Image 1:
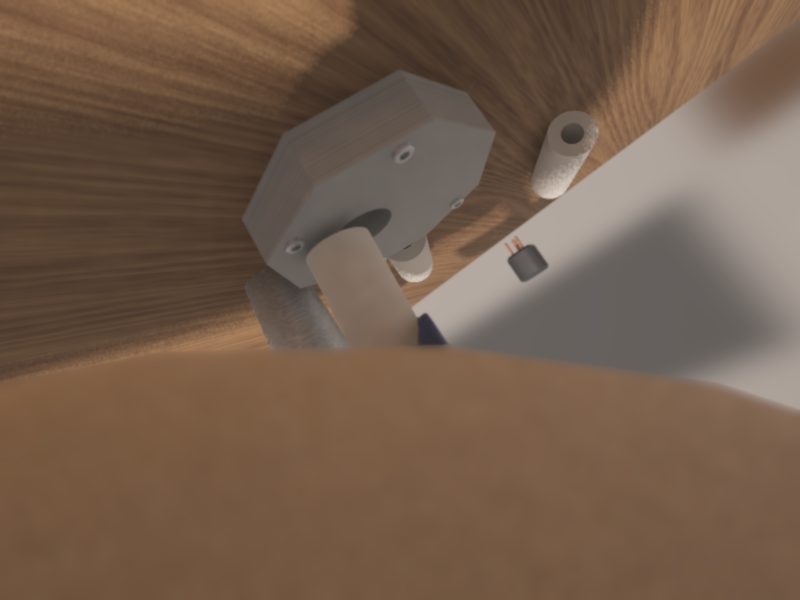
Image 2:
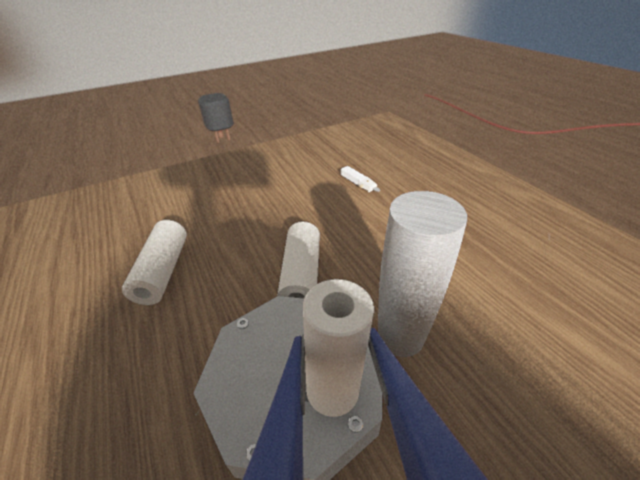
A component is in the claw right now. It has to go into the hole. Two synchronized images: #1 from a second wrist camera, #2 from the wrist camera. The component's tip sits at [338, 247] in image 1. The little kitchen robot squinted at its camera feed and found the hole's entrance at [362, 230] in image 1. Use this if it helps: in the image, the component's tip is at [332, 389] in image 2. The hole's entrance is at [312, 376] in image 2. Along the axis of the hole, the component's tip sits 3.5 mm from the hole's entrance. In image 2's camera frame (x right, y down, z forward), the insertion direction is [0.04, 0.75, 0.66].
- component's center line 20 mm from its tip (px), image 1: [366, 300]
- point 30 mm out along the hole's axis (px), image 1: [407, 303]
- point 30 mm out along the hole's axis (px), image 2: [308, 338]
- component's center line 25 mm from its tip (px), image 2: [334, 358]
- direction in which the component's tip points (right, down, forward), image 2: [-0.01, 0.76, 0.65]
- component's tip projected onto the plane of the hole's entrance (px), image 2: [332, 392]
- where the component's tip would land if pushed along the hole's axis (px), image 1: [333, 238]
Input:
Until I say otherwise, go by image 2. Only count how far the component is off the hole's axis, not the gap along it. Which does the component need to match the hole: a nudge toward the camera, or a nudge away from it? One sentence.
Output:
It needs a nudge away from the camera.
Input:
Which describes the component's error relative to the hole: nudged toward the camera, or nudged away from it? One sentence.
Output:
It's nudged toward the camera.
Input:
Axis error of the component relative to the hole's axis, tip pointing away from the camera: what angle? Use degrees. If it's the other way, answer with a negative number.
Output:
0.0
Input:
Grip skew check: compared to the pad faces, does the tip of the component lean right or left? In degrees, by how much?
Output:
4.6° left
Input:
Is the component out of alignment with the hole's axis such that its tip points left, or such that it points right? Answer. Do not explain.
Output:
left
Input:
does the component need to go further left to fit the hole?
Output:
yes
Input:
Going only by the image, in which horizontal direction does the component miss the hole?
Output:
Rightward
